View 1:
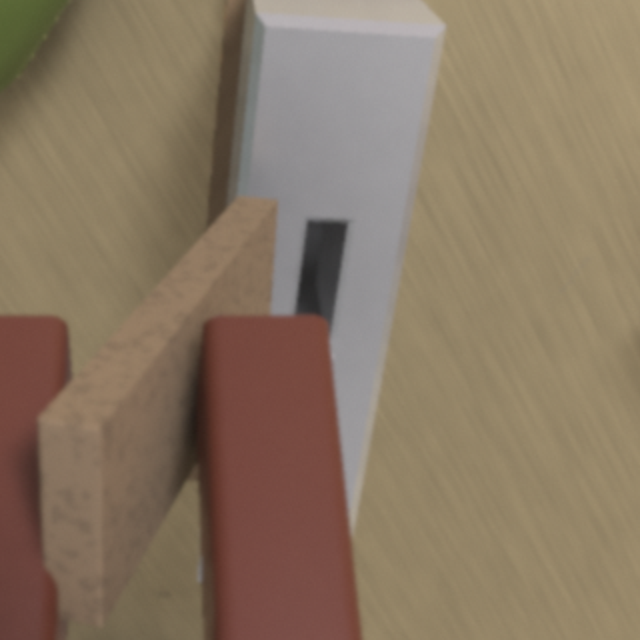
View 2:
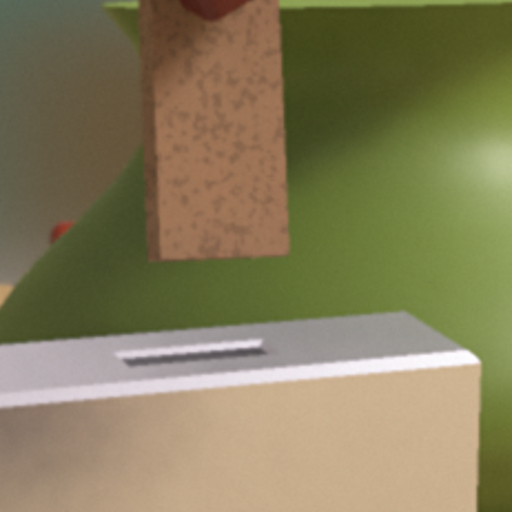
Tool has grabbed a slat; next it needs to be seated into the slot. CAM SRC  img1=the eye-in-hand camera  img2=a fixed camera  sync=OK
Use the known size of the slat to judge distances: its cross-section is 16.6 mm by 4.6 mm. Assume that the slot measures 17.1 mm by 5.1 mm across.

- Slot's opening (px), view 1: (318, 288)
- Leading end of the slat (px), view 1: (254, 267)
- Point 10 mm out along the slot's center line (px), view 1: (324, 320)
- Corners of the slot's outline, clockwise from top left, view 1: (307, 221), (348, 224), (329, 351), (290, 348)
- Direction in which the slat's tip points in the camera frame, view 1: [0.31, -0.44, 0.84]
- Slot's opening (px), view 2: (197, 352)
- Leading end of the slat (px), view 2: (218, 259)
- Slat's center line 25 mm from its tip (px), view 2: (210, 53)
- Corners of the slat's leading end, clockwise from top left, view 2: (147, 262), (160, 261), (289, 255), (274, 256)
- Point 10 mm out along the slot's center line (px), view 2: (198, 269)
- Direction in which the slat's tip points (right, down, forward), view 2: [0.05, 0.99, -0.09]
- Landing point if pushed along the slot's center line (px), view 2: (217, 330)
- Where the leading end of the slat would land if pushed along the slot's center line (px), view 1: (252, 241)
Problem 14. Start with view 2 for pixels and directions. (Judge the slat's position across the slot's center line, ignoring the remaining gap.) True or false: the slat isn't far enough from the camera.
False
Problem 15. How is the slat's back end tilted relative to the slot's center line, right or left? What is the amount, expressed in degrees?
Left, 3.0°
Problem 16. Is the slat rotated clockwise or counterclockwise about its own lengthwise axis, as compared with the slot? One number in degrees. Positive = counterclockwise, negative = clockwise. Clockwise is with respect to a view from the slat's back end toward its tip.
3.1
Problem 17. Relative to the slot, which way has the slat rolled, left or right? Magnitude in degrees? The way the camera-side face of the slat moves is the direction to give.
Right, 3.1°
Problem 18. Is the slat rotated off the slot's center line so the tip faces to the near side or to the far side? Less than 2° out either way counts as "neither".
Near side
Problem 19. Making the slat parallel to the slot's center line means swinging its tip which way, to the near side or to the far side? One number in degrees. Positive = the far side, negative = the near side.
14.0
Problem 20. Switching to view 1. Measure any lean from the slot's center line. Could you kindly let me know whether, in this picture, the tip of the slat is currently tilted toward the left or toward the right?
The tip is tilted toward the right.
